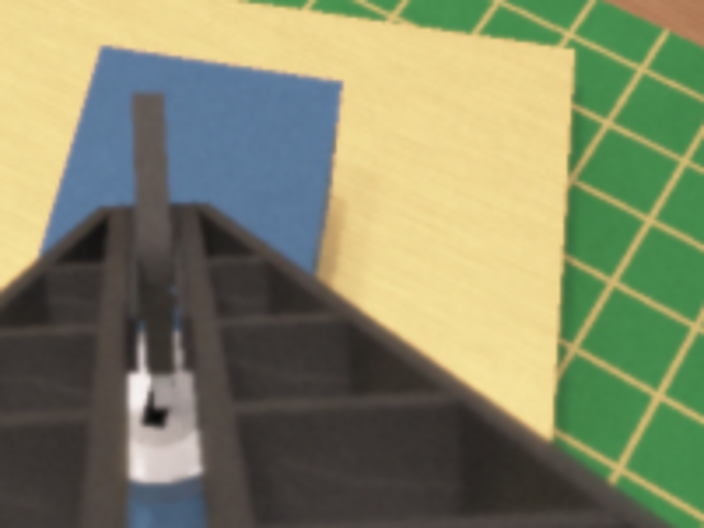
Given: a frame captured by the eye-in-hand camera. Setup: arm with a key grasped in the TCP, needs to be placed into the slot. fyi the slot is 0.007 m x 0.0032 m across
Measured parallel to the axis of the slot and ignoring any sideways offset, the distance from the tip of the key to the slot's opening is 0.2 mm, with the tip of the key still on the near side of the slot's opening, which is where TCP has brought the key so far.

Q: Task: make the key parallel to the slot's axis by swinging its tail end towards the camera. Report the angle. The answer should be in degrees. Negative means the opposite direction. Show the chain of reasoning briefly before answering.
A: If it were straight, the key would be seen about 26° from end-on
It's seen about 25° from end-on
Its tail end leans 26 - 25 = 1° nearer to the camera, so its lower end points further from the camera
So: -1

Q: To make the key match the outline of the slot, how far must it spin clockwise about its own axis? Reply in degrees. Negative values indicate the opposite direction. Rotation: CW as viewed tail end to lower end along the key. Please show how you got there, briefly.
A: Across its lower end, its midline runs from (154, 401) to (173, 400)
Matched to the slot, that would run from (154, 399) to (173, 402)
So it's rolled about 14° anticlockwise
So: 14
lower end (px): (164, 400)
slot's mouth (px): (158, 402)
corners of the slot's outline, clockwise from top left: (151, 376), (175, 380), (164, 429), (140, 425)
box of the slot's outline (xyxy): [140, 376, 175, 429]
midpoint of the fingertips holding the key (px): (154, 226)
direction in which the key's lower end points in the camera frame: [0.02, 0.63, 0.78]
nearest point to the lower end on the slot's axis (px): (158, 402)
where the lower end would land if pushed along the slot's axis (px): (164, 401)
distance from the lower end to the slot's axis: 0.8 mm
